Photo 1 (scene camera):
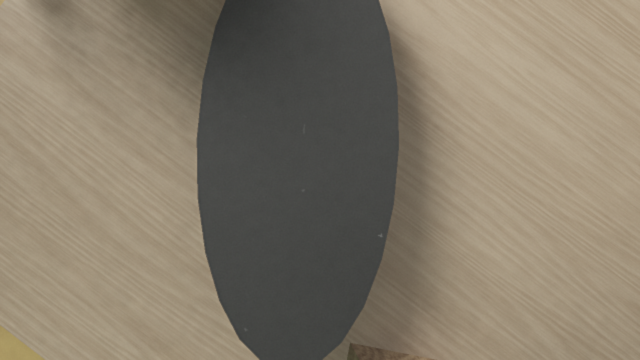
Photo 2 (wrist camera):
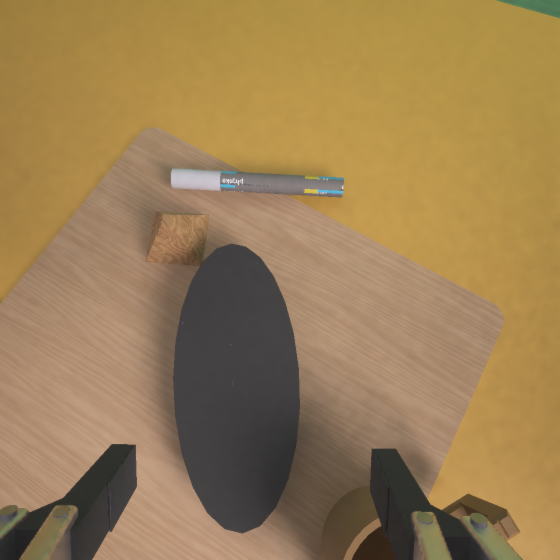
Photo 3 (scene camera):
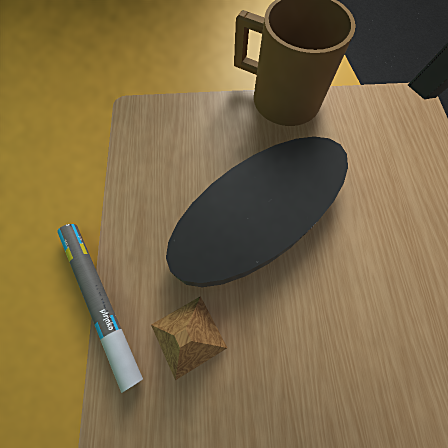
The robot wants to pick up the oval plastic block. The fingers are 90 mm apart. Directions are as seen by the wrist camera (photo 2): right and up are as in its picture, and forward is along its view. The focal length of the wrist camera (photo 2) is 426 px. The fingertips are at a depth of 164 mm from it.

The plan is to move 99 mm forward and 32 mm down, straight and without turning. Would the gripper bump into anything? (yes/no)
yes

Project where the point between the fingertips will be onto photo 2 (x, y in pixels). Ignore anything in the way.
(263, 448)

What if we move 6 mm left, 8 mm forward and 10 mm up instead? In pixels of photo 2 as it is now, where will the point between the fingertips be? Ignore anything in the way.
(239, 435)

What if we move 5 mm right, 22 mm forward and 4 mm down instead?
(267, 454)

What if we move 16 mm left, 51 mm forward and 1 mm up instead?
(227, 421)

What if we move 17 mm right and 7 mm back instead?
(299, 475)

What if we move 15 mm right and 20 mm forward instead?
(291, 447)

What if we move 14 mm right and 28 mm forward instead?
(288, 439)

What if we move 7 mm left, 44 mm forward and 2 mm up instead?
(245, 423)

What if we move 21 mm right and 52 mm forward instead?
(301, 422)
